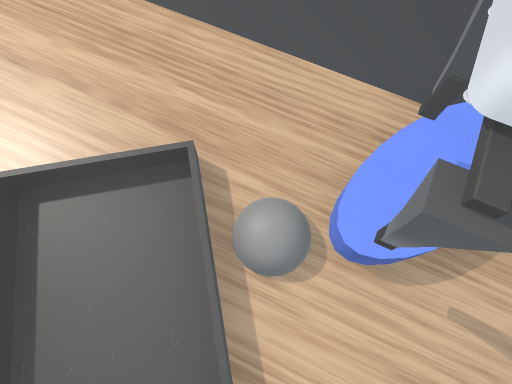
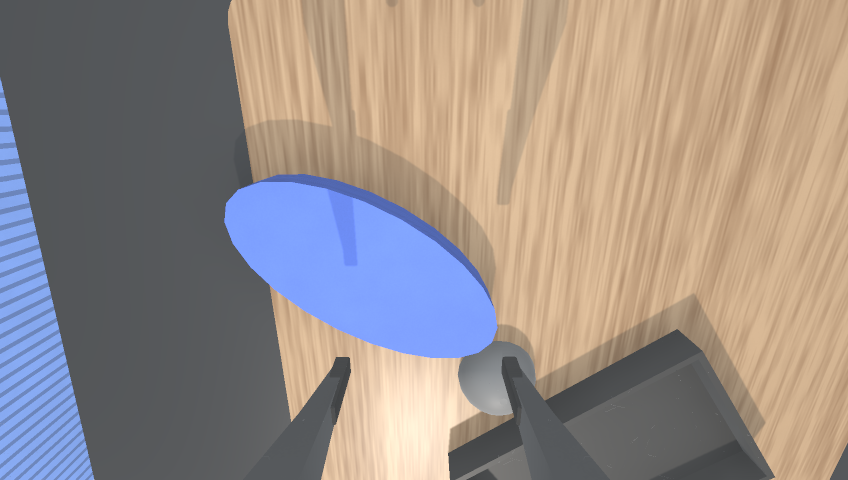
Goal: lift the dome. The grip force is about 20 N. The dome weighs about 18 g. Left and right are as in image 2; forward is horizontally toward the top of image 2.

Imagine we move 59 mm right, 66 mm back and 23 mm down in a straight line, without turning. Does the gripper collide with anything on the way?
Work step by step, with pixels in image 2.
Path of the gripper's tip: (426, 364) to (528, 434)
Height above the table: 55 mm to 32 mm
Nothing is in the way.
Answer: No.
